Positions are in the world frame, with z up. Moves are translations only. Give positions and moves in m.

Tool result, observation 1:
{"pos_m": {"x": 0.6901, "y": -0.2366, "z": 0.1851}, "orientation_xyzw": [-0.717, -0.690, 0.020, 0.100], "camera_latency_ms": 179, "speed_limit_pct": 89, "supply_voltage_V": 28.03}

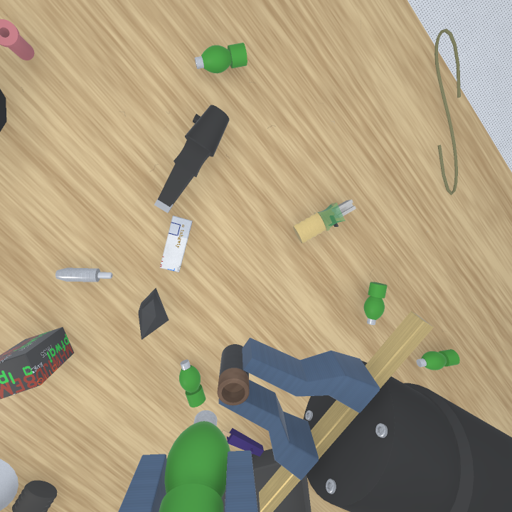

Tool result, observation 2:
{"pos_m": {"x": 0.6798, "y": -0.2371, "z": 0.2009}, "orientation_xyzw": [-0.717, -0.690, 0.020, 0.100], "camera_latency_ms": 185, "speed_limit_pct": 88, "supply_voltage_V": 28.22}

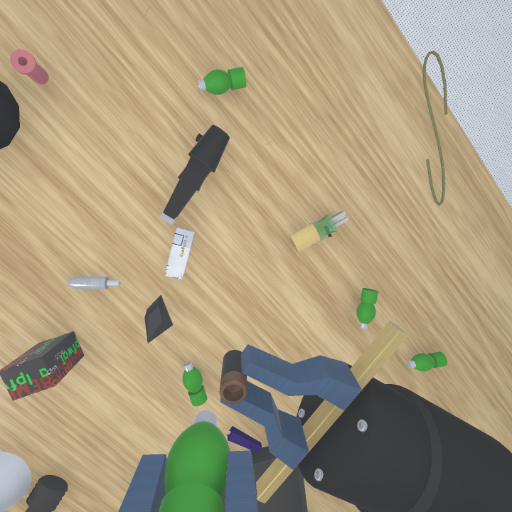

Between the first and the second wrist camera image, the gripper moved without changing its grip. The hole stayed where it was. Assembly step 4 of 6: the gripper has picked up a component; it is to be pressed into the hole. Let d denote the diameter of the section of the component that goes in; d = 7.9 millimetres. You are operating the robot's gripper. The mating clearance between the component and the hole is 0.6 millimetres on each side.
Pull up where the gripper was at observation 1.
{"x": 0.6901, "y": -0.2366, "z": 0.1851}

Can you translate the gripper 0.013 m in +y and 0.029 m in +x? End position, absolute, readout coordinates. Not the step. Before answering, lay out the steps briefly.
Now at {"x": 0.6798, "y": -0.2371, "z": 0.2009}
Move by {"x": 0.0290, "y": 0.0130, "z": 0.0000}
x: 0.6798 + 0.0290 = 0.7088
y: -0.2371 + 0.0130 = -0.2241
z: 0.2009 + 0.0000 = 0.2009
Final answer: {"x": 0.7088, "y": -0.2241, "z": 0.2009}
